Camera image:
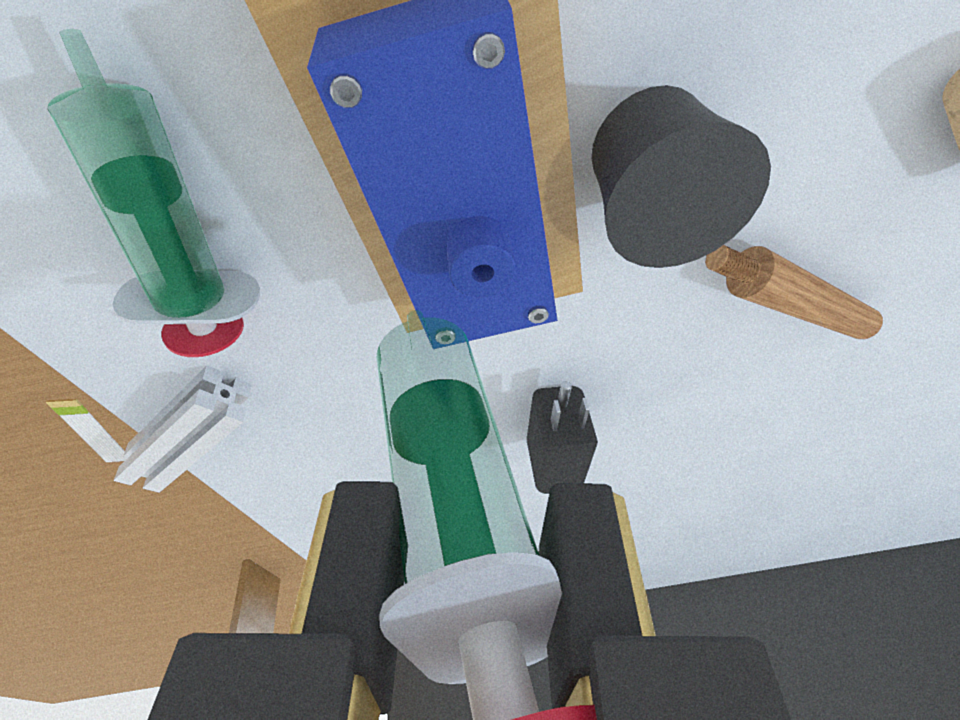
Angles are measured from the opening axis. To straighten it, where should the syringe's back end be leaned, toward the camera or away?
It should be leaned away from the camera.
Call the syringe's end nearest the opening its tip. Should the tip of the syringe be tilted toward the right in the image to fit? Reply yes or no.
yes
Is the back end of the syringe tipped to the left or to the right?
right
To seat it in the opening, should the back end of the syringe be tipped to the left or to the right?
left
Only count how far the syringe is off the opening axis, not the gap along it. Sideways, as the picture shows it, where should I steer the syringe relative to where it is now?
Further right
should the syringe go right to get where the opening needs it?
yes
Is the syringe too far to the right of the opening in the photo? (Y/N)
N
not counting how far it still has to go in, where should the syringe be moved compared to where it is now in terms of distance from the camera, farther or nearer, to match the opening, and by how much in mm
nearer, 11.7 mm
